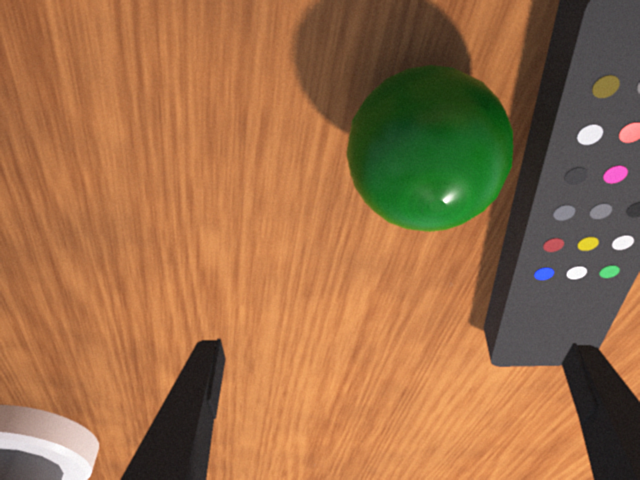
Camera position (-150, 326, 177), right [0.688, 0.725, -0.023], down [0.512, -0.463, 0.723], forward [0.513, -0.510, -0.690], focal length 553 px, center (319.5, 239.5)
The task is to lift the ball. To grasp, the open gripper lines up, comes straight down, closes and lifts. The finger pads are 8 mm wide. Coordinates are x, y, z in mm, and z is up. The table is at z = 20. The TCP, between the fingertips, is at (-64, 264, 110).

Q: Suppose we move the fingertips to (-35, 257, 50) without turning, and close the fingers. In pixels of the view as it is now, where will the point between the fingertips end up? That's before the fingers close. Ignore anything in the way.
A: (418, 237)

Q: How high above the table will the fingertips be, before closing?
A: 30 mm

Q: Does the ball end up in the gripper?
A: No.

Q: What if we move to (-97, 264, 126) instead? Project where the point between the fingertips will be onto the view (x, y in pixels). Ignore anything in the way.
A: (278, 349)

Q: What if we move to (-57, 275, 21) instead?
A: (413, 113)

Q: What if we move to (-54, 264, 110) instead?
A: (421, 369)

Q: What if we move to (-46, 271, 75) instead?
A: (445, 256)
